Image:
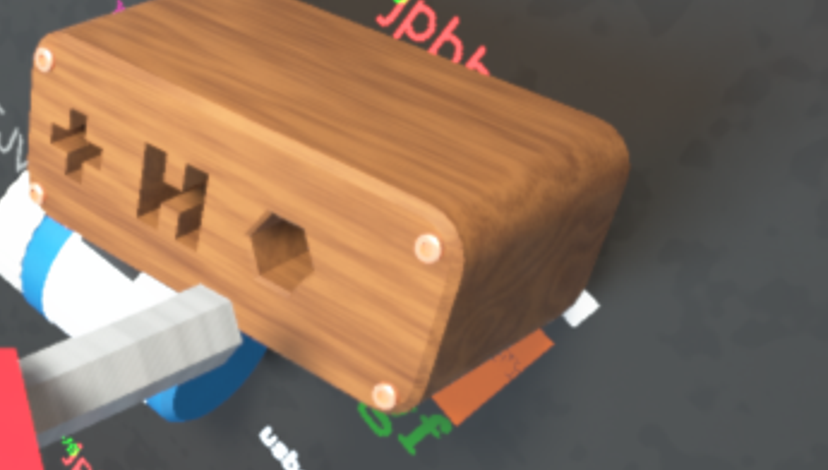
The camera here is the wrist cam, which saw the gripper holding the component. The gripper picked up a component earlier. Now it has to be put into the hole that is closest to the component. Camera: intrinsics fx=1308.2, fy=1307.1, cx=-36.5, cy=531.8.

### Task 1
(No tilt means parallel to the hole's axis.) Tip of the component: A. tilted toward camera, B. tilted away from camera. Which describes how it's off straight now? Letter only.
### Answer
A

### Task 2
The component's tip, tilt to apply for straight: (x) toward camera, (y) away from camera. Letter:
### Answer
y

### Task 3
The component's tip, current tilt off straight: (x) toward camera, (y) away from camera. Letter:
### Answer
x

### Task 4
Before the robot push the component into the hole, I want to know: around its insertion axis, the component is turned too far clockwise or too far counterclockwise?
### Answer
Too far counterclockwise

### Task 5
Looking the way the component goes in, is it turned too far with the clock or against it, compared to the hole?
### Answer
Against it

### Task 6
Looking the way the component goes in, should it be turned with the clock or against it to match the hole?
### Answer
With it

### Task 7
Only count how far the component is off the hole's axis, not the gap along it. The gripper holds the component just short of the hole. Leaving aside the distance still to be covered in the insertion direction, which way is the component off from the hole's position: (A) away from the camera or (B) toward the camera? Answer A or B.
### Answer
B

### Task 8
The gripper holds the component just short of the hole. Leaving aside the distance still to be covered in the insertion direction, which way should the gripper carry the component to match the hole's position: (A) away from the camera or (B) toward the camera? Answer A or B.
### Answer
A

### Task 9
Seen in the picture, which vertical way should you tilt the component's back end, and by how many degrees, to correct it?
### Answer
Down, 3°

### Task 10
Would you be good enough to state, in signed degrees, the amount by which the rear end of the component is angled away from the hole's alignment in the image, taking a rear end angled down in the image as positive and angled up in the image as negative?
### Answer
-3°

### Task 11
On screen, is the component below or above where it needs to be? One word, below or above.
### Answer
below

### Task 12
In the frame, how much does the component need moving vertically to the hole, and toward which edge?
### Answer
5 mm, toward the top edge

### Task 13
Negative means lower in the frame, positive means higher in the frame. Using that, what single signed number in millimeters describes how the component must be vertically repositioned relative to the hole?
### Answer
+5 mm
